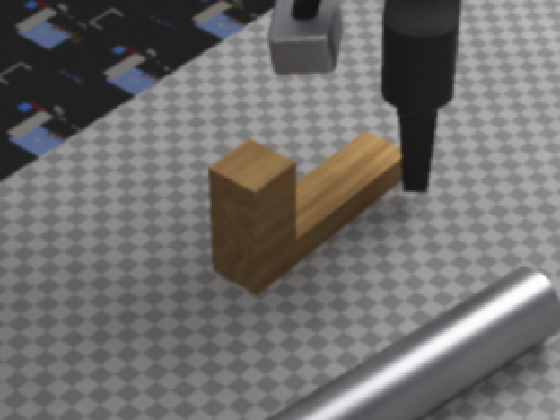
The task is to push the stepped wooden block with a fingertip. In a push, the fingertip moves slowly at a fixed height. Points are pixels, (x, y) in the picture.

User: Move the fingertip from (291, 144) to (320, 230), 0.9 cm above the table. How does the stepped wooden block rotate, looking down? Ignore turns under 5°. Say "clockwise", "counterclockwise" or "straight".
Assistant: clockwise
